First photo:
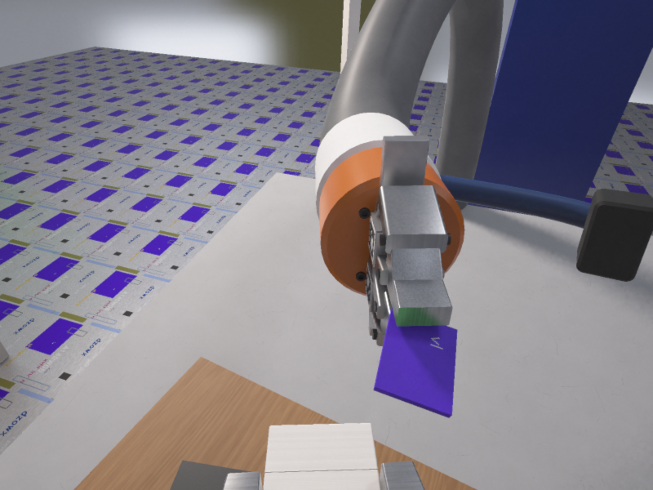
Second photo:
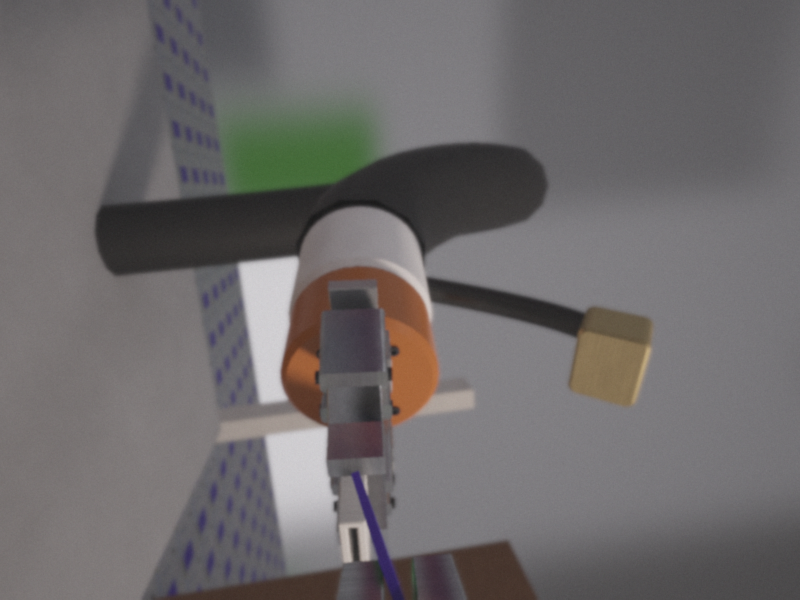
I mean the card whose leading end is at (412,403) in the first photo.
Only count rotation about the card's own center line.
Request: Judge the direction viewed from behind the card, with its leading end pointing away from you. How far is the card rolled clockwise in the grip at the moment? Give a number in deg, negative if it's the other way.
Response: -14

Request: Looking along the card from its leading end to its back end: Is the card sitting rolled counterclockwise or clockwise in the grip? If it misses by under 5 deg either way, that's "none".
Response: Clockwise

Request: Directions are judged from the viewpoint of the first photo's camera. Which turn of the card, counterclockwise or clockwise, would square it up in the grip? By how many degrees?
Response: 14 deg counterclockwise

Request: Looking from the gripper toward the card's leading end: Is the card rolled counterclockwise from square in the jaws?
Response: Yes
